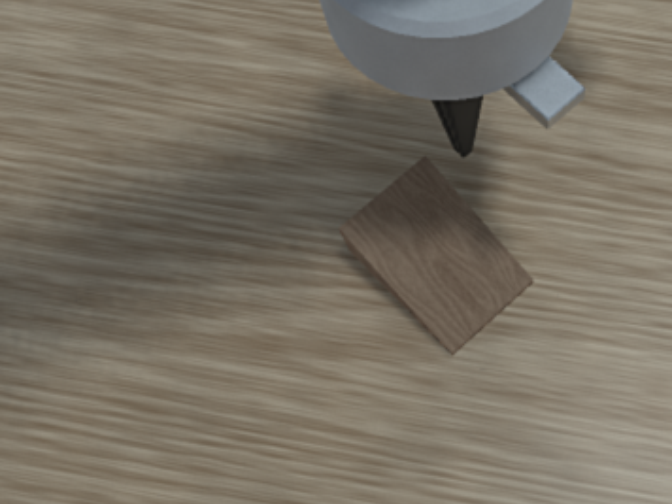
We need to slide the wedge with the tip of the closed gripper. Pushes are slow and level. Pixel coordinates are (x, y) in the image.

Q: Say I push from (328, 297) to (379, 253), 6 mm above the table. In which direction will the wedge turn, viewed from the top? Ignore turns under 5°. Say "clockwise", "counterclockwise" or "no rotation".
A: clockwise
